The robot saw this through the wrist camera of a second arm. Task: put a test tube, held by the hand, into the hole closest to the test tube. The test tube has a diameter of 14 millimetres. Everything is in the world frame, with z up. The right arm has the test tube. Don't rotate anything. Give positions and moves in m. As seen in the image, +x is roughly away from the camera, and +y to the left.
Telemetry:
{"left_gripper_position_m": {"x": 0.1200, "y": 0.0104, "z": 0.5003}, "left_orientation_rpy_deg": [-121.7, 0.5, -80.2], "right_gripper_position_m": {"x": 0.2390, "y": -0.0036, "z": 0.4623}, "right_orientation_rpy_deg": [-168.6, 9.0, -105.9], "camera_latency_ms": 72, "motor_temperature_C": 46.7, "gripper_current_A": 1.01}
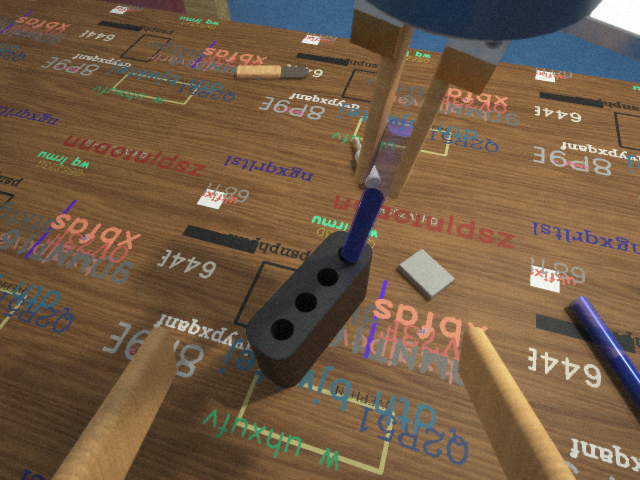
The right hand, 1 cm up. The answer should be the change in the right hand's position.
{"x": 0.0000, "y": 0.0000, "z": 0.0100}

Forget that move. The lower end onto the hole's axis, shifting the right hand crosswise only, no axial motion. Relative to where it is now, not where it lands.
{"x": 0.0029, "y": 0.0022, "z": 0.0000}
